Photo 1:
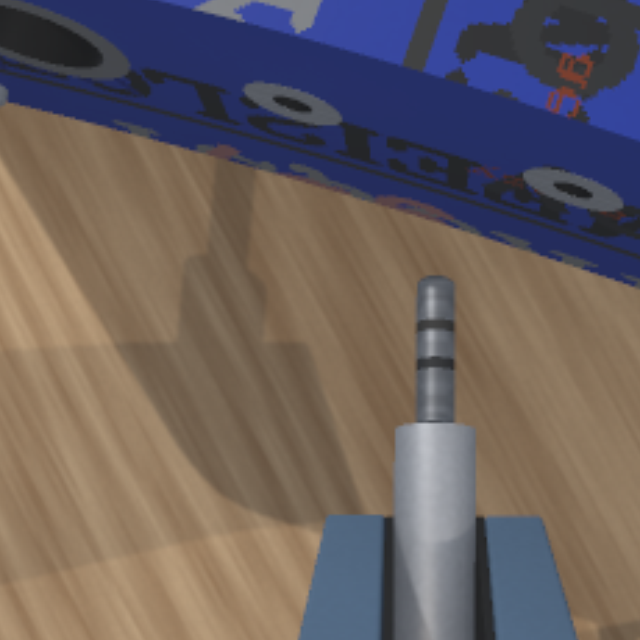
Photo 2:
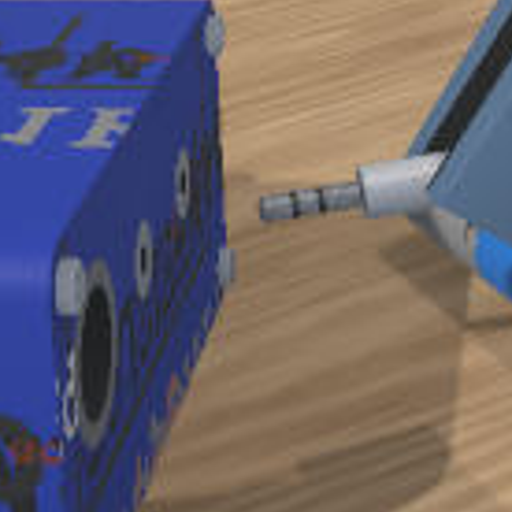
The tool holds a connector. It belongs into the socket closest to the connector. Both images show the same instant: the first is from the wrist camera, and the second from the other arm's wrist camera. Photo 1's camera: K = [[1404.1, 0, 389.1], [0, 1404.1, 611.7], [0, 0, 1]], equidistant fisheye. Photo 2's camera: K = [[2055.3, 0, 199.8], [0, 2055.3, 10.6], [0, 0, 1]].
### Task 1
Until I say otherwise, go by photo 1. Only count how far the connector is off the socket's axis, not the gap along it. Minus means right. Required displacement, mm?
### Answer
-9 mm
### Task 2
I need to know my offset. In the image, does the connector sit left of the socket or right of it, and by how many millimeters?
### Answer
Left of it, 9 mm
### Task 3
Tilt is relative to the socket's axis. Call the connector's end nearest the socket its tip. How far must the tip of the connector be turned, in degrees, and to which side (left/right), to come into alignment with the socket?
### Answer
17 degrees, right
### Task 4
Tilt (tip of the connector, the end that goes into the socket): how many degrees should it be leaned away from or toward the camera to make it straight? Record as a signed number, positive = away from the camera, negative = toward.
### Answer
-5°
